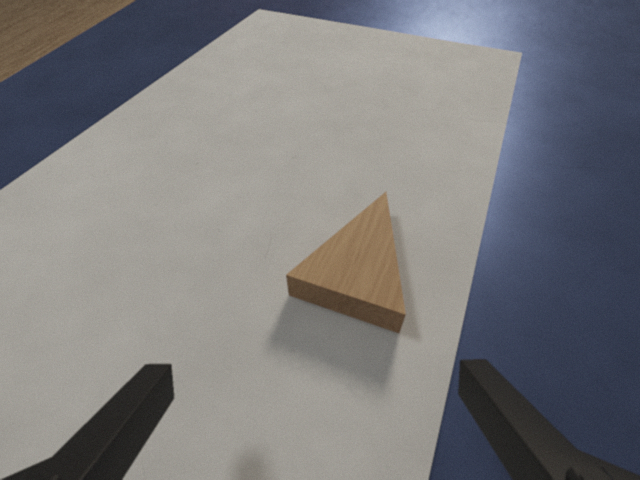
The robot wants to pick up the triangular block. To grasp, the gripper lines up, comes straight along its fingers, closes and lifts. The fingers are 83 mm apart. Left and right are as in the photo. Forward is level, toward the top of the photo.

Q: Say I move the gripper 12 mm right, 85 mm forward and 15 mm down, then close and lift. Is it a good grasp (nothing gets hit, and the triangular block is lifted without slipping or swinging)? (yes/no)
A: no

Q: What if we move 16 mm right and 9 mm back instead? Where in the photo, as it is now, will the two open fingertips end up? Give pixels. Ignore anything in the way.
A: [224, 413] and [525, 409]

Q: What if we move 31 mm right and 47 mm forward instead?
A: [288, 253] and [513, 250]

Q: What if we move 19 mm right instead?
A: [238, 381] and [523, 377]

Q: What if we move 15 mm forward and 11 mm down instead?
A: [194, 347] and [439, 344]
